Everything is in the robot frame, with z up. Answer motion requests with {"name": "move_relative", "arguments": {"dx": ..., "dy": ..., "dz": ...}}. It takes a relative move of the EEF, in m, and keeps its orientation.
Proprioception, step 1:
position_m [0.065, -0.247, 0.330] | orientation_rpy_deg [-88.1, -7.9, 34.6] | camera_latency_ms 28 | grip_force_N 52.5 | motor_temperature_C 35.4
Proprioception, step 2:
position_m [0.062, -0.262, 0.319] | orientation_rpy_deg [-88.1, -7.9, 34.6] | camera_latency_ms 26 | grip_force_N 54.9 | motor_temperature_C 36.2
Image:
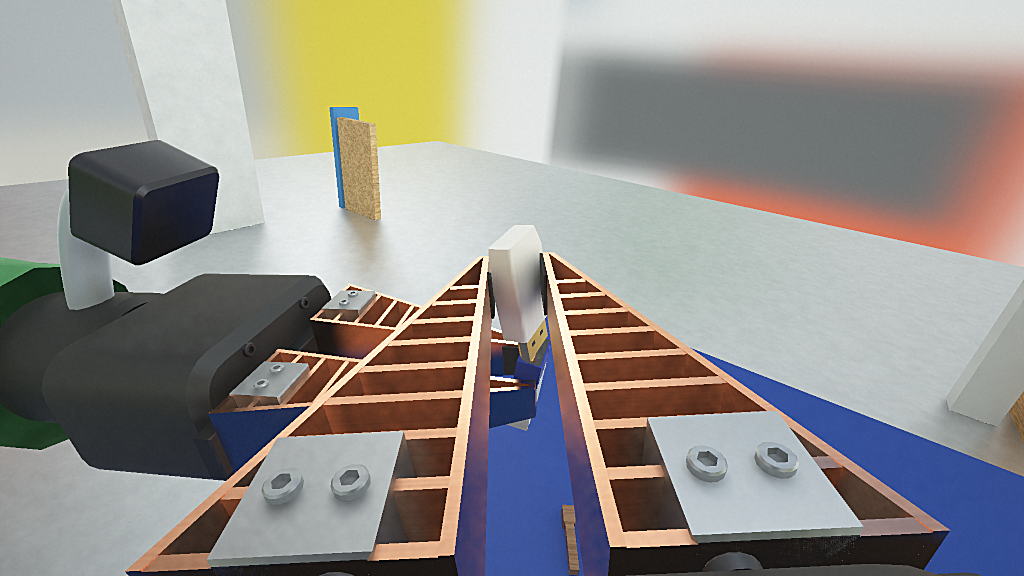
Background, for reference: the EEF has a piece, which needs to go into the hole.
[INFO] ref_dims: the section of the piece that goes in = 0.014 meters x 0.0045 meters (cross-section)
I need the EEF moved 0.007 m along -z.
{"name": "move_relative", "arguments": {"dx": 0.000, "dy": 0.000, "dz": -0.007}}
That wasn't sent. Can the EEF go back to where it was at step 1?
{"name": "move_relative", "arguments": {"dx": 0.003, "dy": 0.015, "dz": 0.011}}
